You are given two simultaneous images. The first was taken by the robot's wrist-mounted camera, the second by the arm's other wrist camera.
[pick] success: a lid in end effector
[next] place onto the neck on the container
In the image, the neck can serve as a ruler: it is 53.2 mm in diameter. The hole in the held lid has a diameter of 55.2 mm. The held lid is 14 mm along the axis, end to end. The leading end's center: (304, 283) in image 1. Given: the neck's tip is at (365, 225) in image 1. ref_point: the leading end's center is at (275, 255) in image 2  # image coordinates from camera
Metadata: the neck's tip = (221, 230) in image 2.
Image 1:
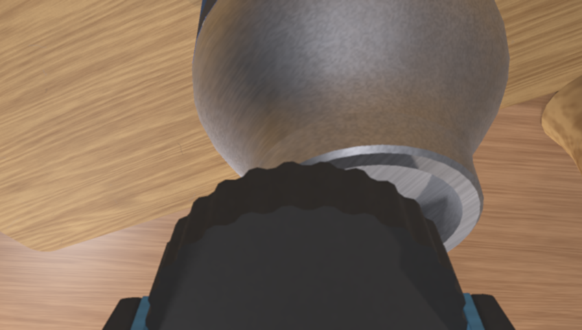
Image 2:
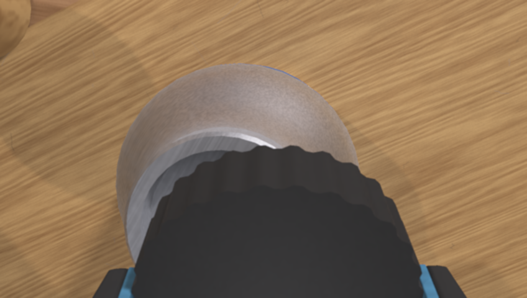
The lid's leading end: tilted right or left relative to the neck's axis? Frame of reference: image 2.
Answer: Left
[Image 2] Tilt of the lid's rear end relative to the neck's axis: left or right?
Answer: Right
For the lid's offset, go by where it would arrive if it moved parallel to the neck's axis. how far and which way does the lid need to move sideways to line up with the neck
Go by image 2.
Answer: 14.6 mm left
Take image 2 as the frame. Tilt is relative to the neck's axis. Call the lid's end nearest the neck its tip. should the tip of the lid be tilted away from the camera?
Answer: yes
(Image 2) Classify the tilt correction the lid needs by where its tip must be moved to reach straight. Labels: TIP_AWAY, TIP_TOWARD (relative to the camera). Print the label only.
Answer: TIP_AWAY
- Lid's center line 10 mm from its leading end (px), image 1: (304, 319)
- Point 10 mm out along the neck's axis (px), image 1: (370, 264)
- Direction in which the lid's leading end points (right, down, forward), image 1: [0.02, -0.50, 0.87]
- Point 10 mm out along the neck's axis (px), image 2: (215, 244)
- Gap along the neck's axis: 1.46 cm
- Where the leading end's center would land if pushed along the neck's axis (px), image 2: (276, 233)
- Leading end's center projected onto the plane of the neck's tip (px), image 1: (301, 225)
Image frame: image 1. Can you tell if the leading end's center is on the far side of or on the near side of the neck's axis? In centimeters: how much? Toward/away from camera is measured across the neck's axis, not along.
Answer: Near side, 0.22 cm
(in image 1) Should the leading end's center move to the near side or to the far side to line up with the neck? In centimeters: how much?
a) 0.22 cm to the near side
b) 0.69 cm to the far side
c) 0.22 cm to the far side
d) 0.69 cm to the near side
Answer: c
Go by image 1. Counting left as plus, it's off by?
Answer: 14.6 mm
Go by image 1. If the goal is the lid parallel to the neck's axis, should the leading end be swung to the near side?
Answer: Yes
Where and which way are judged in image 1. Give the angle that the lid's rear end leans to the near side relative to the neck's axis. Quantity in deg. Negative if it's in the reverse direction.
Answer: 20
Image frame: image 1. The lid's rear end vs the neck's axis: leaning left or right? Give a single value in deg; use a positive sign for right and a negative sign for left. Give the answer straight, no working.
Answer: 0
